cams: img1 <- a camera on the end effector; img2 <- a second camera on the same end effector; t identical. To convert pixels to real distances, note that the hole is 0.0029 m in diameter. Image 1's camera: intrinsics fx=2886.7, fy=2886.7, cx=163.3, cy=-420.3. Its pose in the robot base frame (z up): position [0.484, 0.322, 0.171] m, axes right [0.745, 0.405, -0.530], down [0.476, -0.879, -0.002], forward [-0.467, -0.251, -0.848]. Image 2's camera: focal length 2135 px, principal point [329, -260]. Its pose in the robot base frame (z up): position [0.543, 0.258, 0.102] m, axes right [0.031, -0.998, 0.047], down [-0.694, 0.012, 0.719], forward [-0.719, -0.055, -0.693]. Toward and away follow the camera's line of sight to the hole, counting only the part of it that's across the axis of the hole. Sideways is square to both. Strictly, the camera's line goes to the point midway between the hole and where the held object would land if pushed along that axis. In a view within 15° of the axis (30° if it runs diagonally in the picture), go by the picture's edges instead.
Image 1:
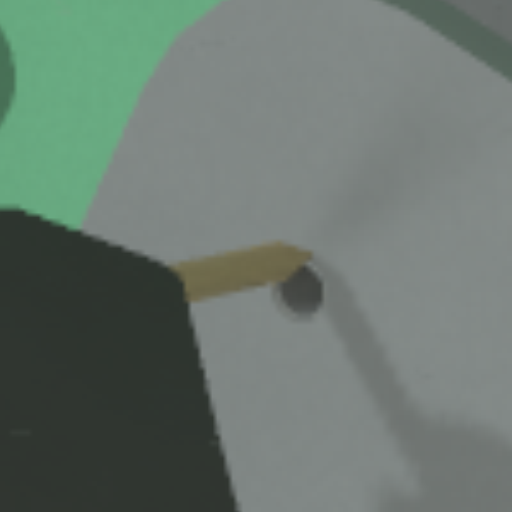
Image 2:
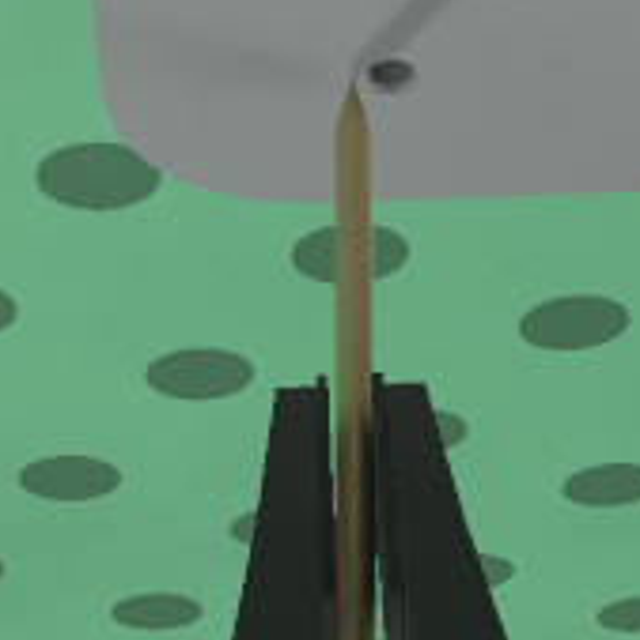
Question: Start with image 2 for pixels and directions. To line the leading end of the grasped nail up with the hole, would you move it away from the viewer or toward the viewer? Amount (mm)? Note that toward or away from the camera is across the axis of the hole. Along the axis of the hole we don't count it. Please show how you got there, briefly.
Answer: Image 2: tip at [352, 83], hole at [390, 77]
Image 1: tip at [310, 254], hole at [298, 291]
Let g be the gap along the axis, d the offset away from image 2's camera, and s the offset to the right in image 2
s ≈ -2.5 mm
In image 2 it looks 0.2 mm out along the axis: 0.82 g + 0.57 d + 0.01 s = 0.2
In image 1 it looks -1.7 mm across the axis (down is positive): -0.77 d + 0.64 s = -1.7
Solving: g = 0.2 mm, d = 0.1 mm
Answer: Toward, 0.1 mm
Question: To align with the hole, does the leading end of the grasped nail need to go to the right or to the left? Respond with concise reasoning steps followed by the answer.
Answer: Tip at [352, 83], hole at [390, 77]
Gap along the axis ≈ 0.2 mm
Pushed straight in, it lands at [352, 81]
Its miss has a component of 39.0 px to the left
Scale that way ≈ 15.83 px/mm
Offset = 39.0 / 15.83 = 2.5 mm
Answer: Right
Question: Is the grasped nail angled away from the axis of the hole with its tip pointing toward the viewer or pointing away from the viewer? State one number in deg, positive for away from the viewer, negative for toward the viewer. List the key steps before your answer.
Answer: If it were straight, the grasped nail would be seen about 55° from end-on
It's seen about 59° from end-on
Its back end leans 59 - 55 = 4° away from the viewer, so its tip points toward the viewer
Answer: -4
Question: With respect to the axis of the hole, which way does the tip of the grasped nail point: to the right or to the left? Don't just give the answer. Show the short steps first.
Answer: Tip at [352, 83]
30 mm back along its center line: [355, 562]
If it were straight, that would be at [382, 547]
The difference has a component of 28.3 px to the left
At about 18.59 px/mm, that's 28.3 / 18.59 = 1.5 mm
Its back end leans asin(1.5 / 30) = 3° that way, so its tip points to the right
Answer: Right
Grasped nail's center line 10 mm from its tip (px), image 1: [216, 275]
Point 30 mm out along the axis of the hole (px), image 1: [1, 416]
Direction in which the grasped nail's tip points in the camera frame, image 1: [0.56, 0.07, 0.82]
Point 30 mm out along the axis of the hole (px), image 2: [428, 540]
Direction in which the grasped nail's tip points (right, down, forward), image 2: [0.00, -0.77, 0.64]
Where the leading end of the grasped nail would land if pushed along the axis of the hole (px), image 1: [311, 253]
